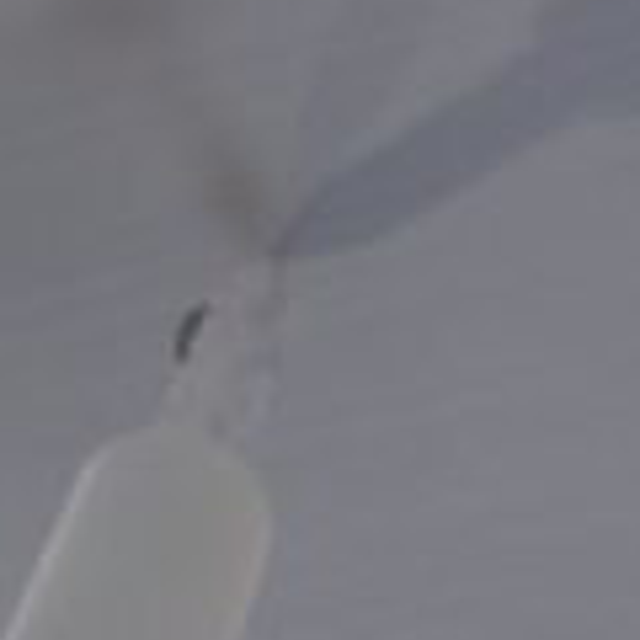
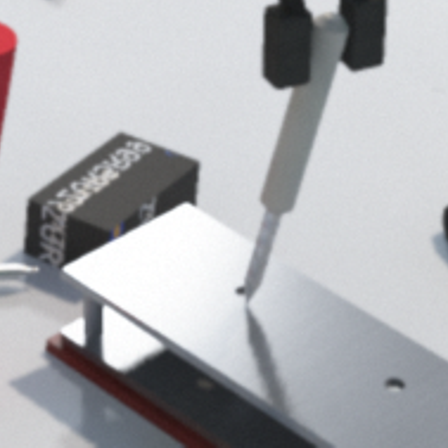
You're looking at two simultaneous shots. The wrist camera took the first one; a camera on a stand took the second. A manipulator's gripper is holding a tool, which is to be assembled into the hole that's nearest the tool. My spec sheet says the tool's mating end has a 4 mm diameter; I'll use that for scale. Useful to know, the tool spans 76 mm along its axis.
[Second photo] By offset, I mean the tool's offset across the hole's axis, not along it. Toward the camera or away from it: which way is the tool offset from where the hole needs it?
Toward
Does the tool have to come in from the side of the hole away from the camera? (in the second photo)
No
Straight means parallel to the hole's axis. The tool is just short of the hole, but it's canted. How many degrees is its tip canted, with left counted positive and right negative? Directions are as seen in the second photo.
+13°
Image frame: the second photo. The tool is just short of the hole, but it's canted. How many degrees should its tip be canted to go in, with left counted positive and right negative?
-13°
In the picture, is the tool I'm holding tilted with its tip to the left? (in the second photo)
Yes
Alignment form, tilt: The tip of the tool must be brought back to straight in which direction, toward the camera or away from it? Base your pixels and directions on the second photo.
The tip must be brought back 4° away from the camera.
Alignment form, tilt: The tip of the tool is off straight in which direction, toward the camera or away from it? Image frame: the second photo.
The tip is off straight by 4° toward the camera.
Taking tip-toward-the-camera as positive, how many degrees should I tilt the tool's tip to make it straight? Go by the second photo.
-4 degrees
